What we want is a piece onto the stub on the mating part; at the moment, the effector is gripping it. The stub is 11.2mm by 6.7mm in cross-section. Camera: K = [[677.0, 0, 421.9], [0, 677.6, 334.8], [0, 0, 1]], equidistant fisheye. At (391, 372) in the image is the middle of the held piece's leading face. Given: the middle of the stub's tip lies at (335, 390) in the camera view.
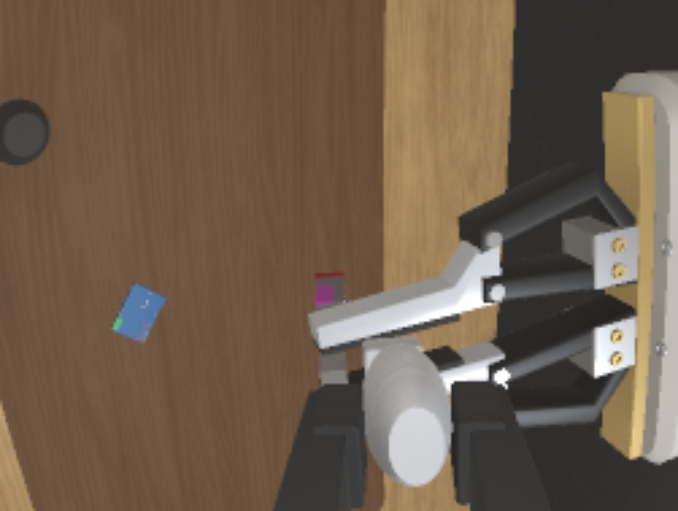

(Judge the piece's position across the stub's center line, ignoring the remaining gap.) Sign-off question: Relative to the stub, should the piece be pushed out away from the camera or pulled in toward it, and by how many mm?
Out away from the camera, 3.8 mm

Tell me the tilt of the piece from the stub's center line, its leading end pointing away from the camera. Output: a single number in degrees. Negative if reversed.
+6

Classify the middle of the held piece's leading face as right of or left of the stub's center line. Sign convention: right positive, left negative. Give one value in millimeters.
+14.6

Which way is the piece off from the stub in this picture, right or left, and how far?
Right, 14.6 mm

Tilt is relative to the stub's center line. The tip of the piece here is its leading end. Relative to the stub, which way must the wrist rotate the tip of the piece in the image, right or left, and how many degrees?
Right, 2 degrees

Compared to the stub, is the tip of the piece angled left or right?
Left.

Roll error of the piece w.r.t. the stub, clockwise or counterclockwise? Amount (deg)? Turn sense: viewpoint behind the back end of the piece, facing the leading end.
0°

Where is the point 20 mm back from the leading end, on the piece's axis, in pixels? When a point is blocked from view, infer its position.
(401, 402)

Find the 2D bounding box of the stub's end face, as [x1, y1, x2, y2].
[320, 369, 349, 411]

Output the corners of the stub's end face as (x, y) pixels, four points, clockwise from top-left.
(320, 371), (347, 369), (349, 409), (323, 411)

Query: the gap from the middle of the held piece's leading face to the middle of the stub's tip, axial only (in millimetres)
1.2

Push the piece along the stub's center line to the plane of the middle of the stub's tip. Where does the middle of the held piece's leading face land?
(391, 369)

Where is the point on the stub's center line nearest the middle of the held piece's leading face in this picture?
(335, 393)
